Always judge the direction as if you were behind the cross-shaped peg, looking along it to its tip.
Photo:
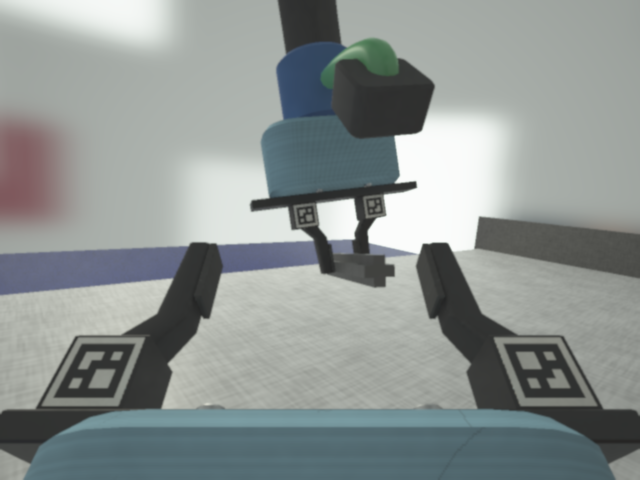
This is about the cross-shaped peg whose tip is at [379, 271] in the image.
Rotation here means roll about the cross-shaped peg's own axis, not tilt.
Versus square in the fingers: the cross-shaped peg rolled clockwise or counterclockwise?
counterclockwise
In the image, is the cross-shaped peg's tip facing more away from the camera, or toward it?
toward
